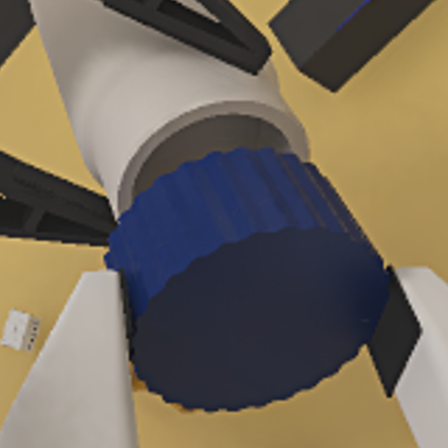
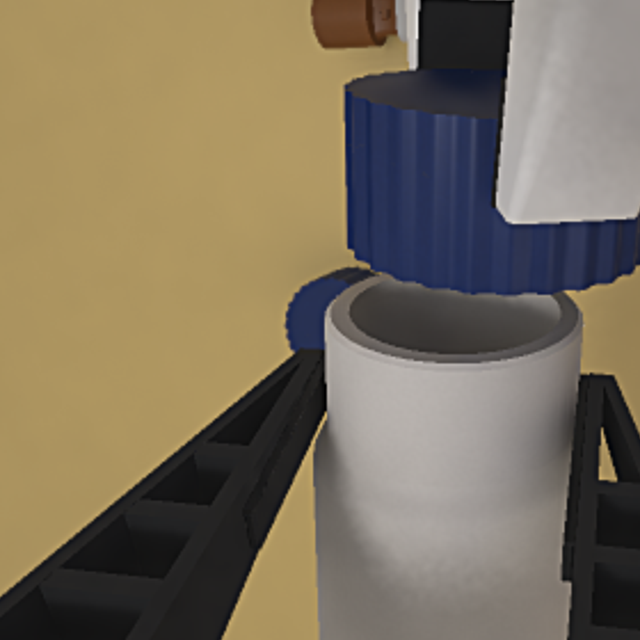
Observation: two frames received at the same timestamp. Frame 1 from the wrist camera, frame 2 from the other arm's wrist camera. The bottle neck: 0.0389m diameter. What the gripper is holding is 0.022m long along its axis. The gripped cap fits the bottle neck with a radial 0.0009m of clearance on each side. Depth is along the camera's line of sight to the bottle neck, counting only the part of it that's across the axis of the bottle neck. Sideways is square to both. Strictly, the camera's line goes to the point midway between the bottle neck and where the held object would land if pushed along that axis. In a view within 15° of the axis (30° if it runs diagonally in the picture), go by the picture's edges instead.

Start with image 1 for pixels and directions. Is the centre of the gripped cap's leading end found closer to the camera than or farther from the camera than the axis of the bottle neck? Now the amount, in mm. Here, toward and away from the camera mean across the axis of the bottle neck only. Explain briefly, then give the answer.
Image 1: leading end at (219, 247), bottle neck at (212, 186)
Image 2: leading end at (499, 238), bottle neck at (456, 307)
Let g be the gap along the axis, d the offset away from image 1's camera, and s the offset to the right in image 1
s ≈ -3.8 mm
In image 1 it looks 10.9 mm out along the axis: 0.66 g + 0.75 d + 0.01 s = 10.9
In image 2 it looks 10.4 mm out along the axis: 0.92 g + 0.27 d + 0.29 s = 10.4
Solving: g = 11.1 mm, d = 4.8 mm
So: farther, 4.8 mm
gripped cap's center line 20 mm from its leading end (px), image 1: (254, 320)
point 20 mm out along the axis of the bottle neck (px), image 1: (246, 252)
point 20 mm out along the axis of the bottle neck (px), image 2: (459, 180)
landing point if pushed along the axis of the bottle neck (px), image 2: (496, 306)
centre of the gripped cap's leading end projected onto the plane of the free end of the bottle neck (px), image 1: (202, 212)
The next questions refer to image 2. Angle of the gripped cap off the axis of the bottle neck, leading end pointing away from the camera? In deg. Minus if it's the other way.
0
